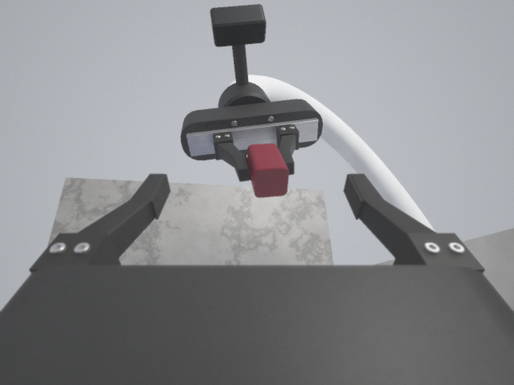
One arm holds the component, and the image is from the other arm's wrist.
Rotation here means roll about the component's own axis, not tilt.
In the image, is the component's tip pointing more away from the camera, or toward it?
toward
